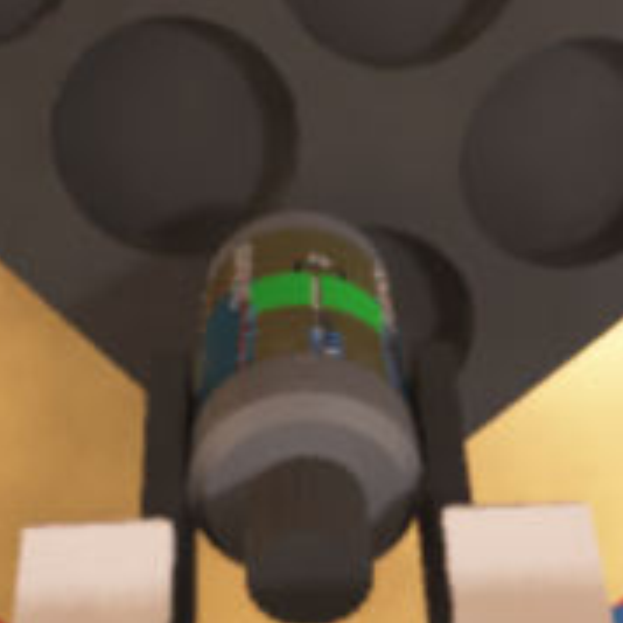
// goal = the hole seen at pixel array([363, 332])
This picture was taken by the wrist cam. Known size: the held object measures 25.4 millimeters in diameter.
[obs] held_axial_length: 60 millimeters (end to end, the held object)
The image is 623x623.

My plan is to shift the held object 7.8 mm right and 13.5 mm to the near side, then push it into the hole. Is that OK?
Not yet. That move goes the wrong way. Swing the held object's back end 4° right and 3° to the near side, pivoting on its leading end. Move the held object 7.8 mm right and 13.5 mm to the far side. Then push it straight in.
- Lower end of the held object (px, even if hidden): (297, 289)
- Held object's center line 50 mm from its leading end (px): (306, 512)
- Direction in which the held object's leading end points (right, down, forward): [-0.03, -0.52, 0.86]
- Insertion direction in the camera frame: [-0.08, -0.45, 0.89]
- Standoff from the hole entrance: 8.7 mm
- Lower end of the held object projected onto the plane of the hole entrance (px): (292, 265)
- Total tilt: 5°
